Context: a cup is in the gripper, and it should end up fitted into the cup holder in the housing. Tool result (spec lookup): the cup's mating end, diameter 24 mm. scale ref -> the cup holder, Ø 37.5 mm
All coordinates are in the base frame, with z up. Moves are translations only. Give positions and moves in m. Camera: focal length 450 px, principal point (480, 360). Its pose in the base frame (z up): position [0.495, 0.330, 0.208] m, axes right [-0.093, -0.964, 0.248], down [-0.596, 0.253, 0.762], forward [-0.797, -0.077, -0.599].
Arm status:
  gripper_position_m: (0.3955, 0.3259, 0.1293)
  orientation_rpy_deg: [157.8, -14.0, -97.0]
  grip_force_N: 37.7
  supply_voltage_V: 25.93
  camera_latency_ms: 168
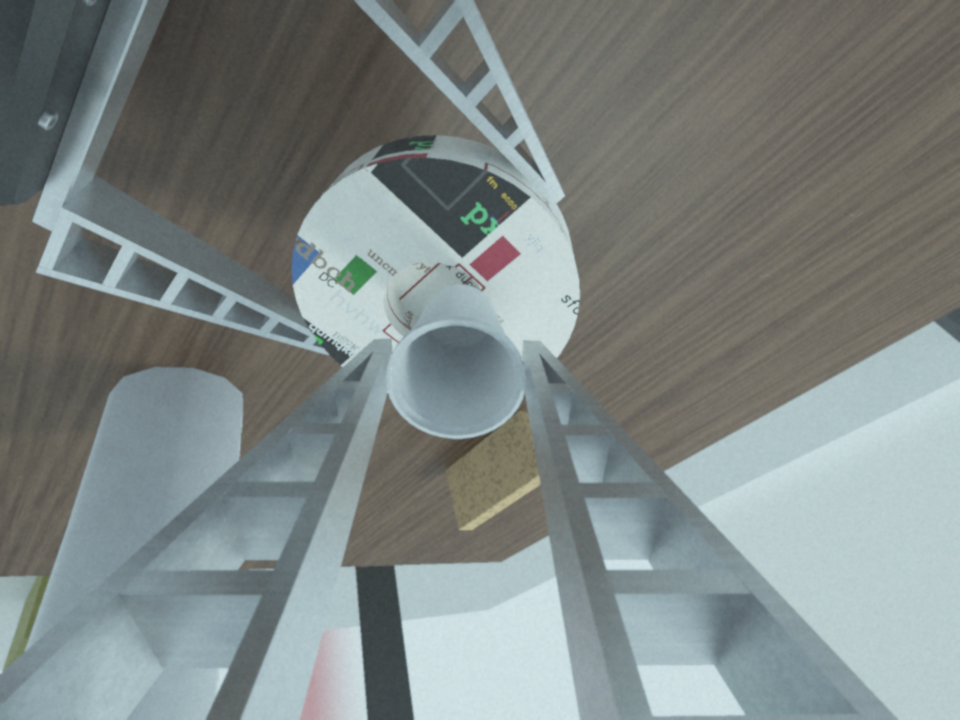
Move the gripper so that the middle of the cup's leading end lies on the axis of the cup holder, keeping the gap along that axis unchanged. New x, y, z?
(0.3942, 0.3357, 0.1267)
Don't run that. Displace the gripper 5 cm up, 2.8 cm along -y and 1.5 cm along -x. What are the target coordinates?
(0.3805, 0.2979, 0.1793)
